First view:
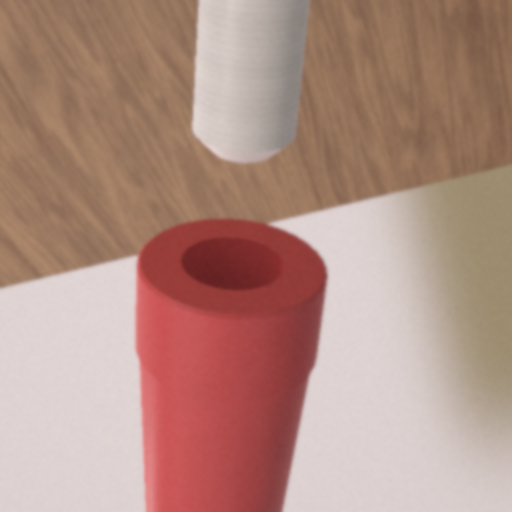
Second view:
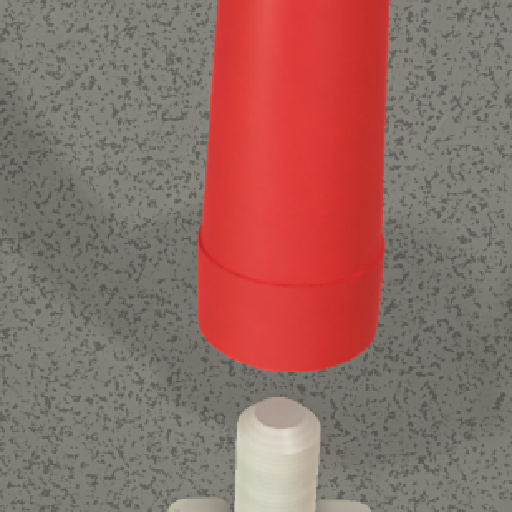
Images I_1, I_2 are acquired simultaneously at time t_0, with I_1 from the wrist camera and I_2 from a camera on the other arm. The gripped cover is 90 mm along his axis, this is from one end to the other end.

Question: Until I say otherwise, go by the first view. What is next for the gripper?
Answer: It's lined up and straight, so guide it straight on.
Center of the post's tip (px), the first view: [242, 149]
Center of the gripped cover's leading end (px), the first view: [232, 262]
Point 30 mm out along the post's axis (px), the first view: [220, 435]
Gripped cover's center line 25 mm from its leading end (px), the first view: [215, 479]
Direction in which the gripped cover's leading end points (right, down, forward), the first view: [0.03, -0.86, -0.51]
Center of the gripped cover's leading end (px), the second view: [286, 319]
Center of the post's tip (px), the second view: [279, 412]
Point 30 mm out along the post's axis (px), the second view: [293, 126]
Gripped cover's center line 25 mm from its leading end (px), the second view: [300, 61]
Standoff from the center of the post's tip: 10.8 mm
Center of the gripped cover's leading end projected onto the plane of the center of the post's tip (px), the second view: [282, 413]
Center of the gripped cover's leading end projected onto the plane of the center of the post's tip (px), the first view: [240, 148]
